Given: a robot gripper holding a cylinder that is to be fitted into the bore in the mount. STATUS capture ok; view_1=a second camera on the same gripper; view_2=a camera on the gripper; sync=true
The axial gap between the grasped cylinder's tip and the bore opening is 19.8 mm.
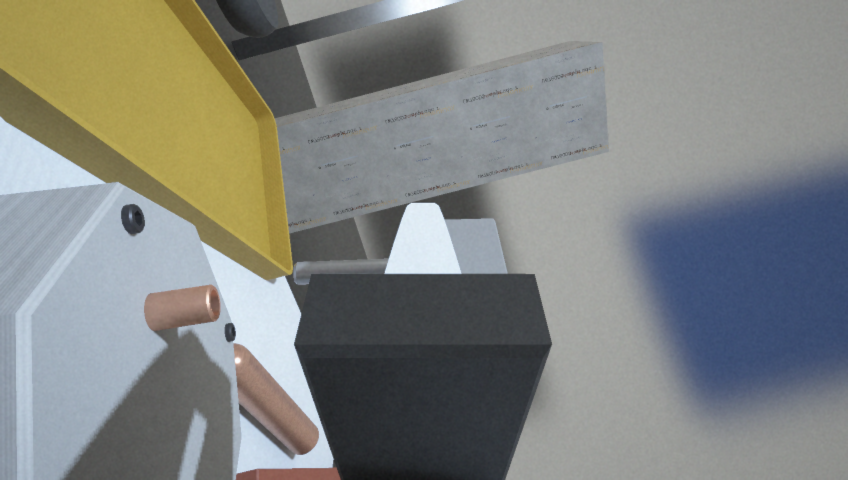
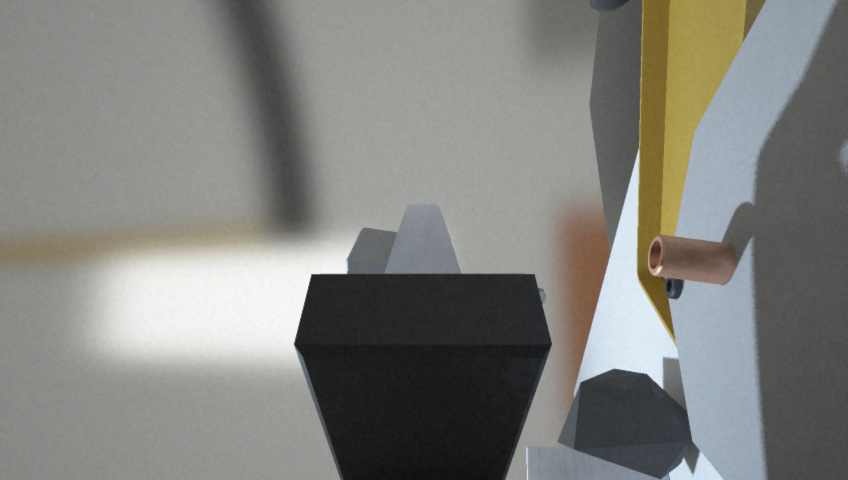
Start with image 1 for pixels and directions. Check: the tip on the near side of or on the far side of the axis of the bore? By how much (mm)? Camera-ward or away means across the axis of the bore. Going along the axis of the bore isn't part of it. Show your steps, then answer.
Image 1: tip at (294, 273), bore at (214, 302)
Image 2: tip at (543, 299), bore at (654, 254)
Let g be the gap along the axis, d the offset away from image 1's camera, and s the offset downward in image 1
s ≈ -3.7 mm
In image 1 it looks 15.1 mm out along the axis: 0.95 g + 0.3 d + 0.01 s = 15.1
In image 2 it looks 12.8 mm across the axis (down is positive): -1.0 d - 0.03 s = 12.8
Solving: g = 19.9 mm, d = -12.7 mm
Answer: 12.7 mm to the near side

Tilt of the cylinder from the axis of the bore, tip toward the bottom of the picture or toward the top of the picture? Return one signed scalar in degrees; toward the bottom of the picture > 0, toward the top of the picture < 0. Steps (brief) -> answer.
Tip at (294, 273)
30 mm back along its center line: (439, 267)
If it were straight, that would be at (438, 252)
The difference has a component of 15.0 px toward the bottom of the picture
At about 4.7 px/mm, that's 15.0 / 4.7 = 3.2 mm
Its back end leans asin(3.2 / 30) = 6° that way, so its tip points toward the top of the picture
Answer: -6

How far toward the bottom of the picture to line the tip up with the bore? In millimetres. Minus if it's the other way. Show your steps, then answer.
Tip at (294, 273), bore at (214, 302)
Gap along the axis ≈ 19.8 mm
Pushed straight in, it lands at (191, 288)
Its miss has a component of 17.5 px toward the top of the picture
Scale that way ≈ 4.76 px/mm
Offset = 17.5 / 4.76 = 3.7 mm
Answer: 3.7
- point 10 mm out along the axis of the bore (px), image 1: (261, 295)
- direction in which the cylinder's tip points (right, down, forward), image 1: [-0.99, 0.03, -0.15]
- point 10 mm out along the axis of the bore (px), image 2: (603, 247)
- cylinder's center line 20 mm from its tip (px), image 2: (451, 285)
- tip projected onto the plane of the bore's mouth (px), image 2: (640, 314)
